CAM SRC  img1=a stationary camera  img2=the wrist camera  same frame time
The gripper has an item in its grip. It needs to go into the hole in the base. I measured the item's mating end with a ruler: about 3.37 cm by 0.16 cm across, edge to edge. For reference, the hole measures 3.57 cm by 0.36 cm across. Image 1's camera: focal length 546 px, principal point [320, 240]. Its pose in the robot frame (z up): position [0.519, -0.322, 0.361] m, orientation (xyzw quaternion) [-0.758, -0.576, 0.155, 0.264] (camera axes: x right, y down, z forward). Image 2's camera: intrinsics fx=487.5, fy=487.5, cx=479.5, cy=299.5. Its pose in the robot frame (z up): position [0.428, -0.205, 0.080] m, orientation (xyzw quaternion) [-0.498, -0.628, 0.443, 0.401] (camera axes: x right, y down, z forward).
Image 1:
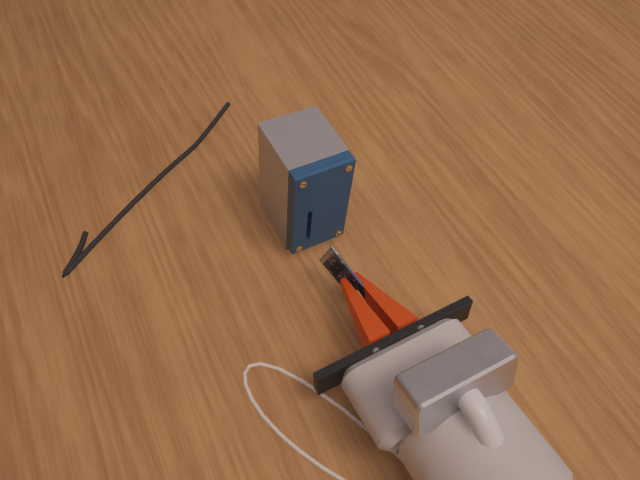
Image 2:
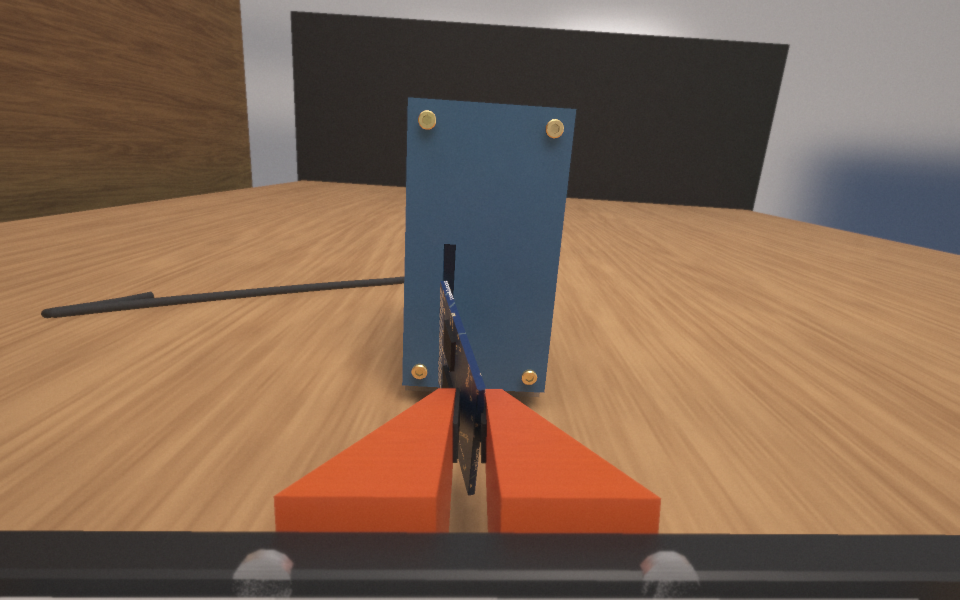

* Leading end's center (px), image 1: [325, 253]
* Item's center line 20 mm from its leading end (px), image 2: [459, 392]
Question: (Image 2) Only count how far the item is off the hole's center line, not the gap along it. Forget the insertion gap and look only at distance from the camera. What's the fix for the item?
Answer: Move it toward the camera.
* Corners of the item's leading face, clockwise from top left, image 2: [440, 280], [446, 280], [443, 381], [438, 382]
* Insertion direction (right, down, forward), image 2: [-0.01, -0.29, 0.96]
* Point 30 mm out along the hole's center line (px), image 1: [328, 257]
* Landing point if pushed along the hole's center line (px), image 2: [447, 304]
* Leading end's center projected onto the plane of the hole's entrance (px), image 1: [308, 227]
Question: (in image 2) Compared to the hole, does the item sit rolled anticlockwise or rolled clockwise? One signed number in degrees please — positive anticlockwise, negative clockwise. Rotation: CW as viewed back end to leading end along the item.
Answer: 3
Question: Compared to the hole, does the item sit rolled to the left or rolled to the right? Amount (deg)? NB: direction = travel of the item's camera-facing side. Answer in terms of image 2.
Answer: 3° left
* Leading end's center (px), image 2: [442, 335]
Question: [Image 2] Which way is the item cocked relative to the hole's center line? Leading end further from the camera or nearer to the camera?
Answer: Nearer
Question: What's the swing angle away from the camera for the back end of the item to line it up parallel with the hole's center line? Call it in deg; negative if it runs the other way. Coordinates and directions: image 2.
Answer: -18
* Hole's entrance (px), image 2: [447, 302]
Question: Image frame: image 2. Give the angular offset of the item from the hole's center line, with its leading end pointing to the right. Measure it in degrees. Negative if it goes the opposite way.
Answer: -17
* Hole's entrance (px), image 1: [308, 226]
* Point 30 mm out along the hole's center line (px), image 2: [441, 337]
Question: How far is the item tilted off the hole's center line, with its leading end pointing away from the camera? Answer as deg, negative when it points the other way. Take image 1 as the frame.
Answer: -24
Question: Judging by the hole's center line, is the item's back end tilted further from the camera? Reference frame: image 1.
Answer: Yes
